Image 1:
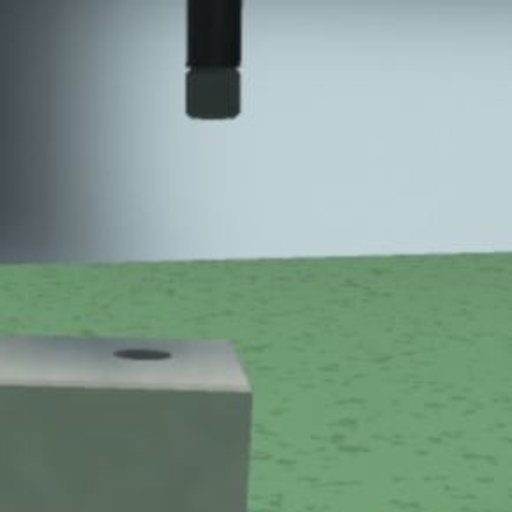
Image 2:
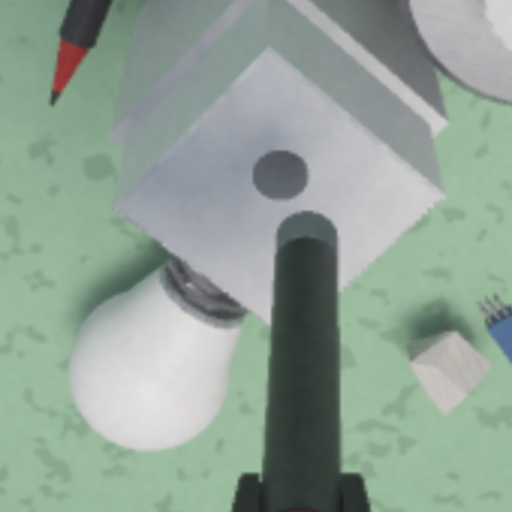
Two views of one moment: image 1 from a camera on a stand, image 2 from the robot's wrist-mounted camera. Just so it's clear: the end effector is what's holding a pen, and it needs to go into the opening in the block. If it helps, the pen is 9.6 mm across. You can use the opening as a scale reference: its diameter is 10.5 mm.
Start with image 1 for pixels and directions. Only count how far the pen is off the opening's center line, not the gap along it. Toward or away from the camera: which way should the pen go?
Toward the camera
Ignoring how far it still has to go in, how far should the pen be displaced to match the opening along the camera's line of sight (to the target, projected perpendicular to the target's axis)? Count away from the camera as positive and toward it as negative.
-5.1 mm
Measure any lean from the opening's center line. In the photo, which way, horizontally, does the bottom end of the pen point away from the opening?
Right
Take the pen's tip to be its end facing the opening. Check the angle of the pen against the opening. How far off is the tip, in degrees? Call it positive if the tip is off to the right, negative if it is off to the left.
+1.7°
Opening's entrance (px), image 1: (142, 354)
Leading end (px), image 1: (212, 119)
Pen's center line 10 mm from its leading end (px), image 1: (213, 60)
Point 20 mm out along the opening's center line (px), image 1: (146, 242)
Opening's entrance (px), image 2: (280, 175)
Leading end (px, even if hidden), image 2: (307, 234)
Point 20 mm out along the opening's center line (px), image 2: (281, 229)
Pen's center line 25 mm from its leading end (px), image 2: (305, 325)
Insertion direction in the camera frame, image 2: [-0.02, -0.50, 0.86]
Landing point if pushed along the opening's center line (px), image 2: (302, 120)
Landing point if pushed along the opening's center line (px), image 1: (202, 352)
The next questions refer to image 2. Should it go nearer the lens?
No
